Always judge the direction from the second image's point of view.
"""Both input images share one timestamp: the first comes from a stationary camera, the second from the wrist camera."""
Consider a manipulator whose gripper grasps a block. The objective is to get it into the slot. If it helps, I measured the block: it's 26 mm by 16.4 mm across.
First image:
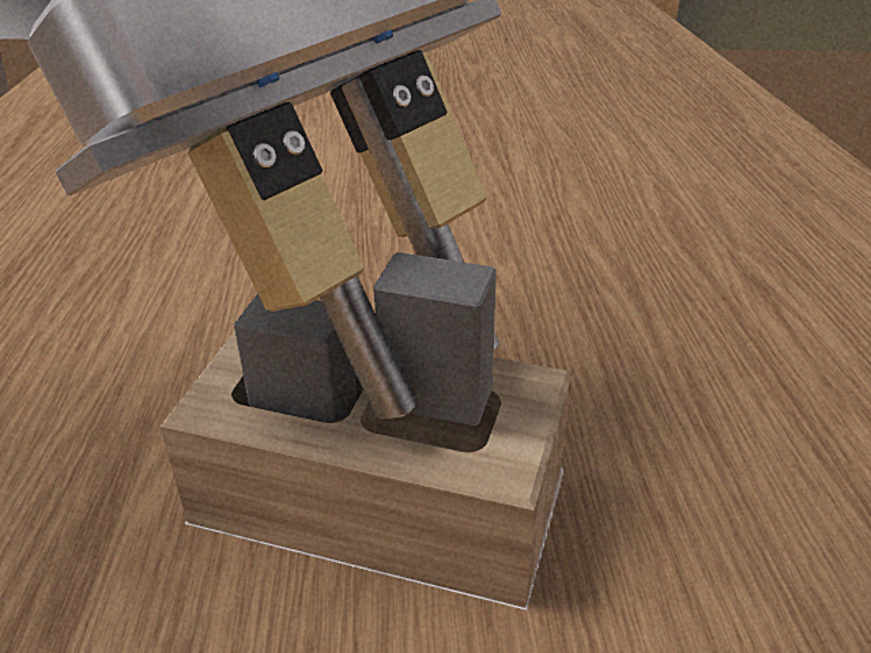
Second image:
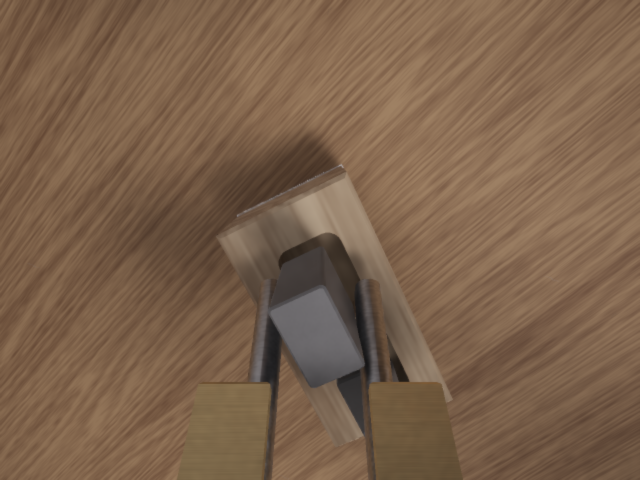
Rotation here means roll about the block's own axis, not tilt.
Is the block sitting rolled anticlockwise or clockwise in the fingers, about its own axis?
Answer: anticlockwise

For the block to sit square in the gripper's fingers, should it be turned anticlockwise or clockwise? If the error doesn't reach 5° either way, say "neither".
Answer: clockwise
